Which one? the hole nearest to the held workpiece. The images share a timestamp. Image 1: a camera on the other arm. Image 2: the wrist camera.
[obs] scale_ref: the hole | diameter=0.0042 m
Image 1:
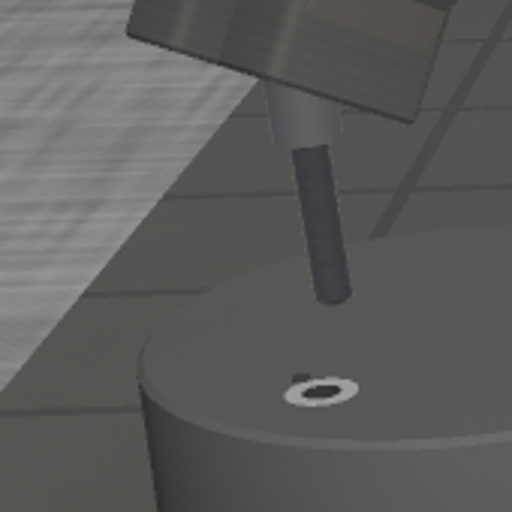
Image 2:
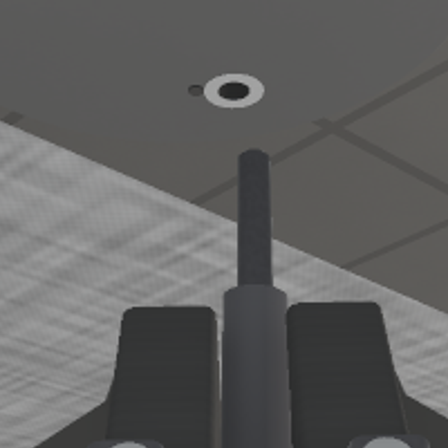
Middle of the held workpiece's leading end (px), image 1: (334, 300)
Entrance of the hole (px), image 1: (321, 392)
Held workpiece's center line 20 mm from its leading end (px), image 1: (304, 119)
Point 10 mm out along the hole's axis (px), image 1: (310, 304)
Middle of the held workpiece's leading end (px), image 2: (253, 154)
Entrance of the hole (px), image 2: (233, 91)
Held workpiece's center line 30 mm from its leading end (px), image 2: (255, 409)
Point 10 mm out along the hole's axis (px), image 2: (236, 157)
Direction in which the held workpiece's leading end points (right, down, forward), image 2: [0.03, -0.79, 0.61]
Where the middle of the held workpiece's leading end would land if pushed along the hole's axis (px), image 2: (250, 83)
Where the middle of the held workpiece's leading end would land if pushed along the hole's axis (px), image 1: (345, 392)
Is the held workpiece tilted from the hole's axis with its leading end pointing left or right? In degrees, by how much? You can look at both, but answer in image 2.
Right, 2 deg
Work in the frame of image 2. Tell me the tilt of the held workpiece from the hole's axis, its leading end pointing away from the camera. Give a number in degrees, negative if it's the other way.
-1
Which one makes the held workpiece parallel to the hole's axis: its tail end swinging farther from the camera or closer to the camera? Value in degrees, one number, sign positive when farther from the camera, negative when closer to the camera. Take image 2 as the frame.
-1
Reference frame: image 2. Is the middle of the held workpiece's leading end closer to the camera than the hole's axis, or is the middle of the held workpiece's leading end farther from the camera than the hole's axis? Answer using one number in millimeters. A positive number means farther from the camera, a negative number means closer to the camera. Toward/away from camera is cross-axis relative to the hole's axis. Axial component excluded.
-2
